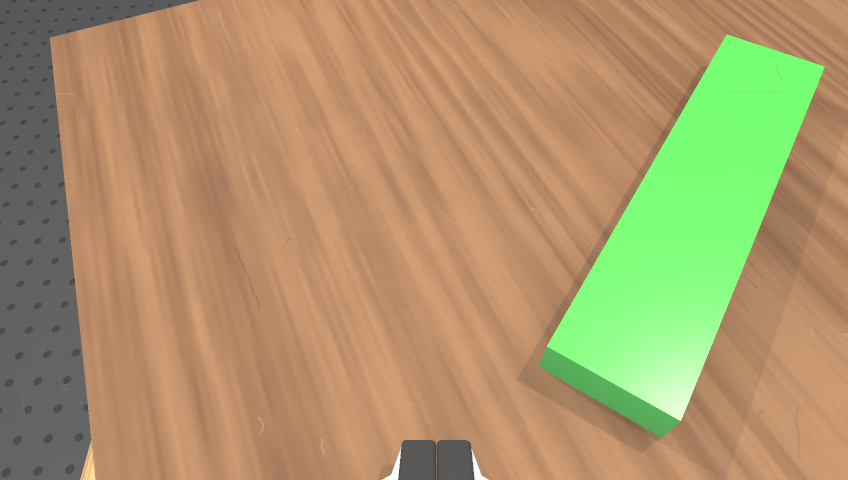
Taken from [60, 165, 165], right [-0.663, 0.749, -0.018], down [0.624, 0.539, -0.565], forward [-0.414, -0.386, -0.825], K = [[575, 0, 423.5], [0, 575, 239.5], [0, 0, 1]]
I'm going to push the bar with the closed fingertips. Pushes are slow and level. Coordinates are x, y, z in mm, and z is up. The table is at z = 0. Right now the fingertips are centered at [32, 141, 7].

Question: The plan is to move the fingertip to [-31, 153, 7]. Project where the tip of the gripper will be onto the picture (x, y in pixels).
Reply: [604, 326]

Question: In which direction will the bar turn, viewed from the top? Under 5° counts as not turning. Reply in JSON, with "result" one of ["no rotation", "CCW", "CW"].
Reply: {"result": "no rotation"}
